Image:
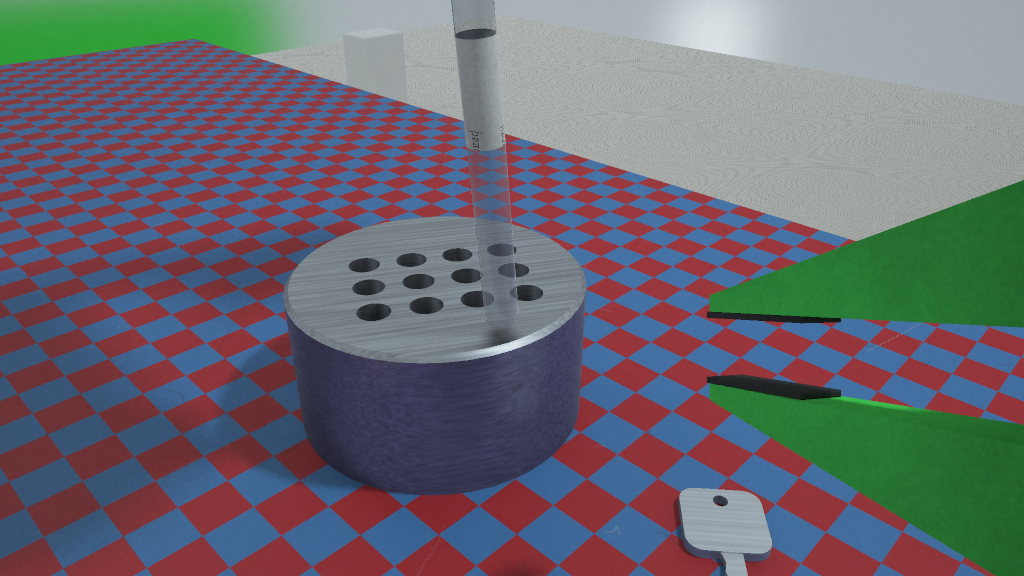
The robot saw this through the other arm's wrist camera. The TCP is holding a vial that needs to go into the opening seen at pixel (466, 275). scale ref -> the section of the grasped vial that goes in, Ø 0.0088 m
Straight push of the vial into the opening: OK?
No. Swing the vial's back end 4 deg right and 3 deg away from the camera, pivoting on its tip. Move the vial 9.7 mm left and 29.8 mm away from the camera. Then slide it straight in.
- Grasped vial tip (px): [502, 319]
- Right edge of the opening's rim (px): [482, 275]
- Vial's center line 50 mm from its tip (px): [485, 137]
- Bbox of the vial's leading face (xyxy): [487, 310, 517, 328]
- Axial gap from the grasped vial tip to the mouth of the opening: 2.7 mm
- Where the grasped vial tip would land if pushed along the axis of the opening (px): [502, 328]
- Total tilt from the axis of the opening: 5 deg
